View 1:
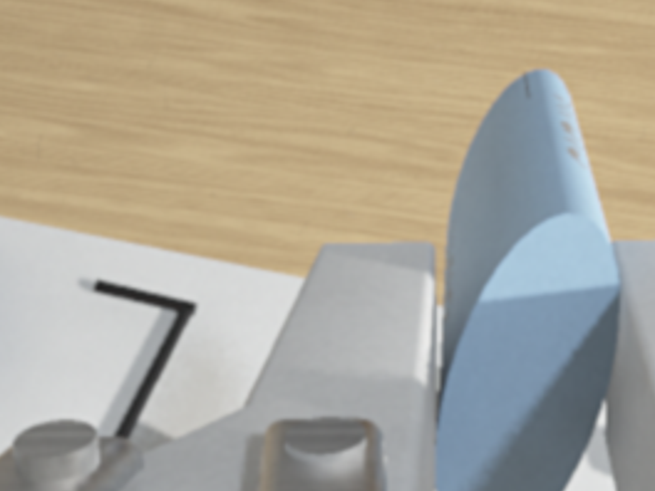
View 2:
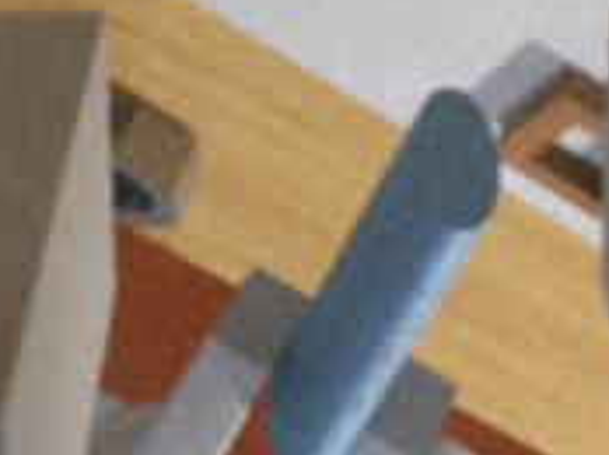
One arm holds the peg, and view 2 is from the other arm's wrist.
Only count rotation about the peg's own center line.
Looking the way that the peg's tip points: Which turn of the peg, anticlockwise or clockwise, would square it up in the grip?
anticlockwise
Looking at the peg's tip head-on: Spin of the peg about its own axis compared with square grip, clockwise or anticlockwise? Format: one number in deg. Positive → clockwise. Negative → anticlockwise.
-16
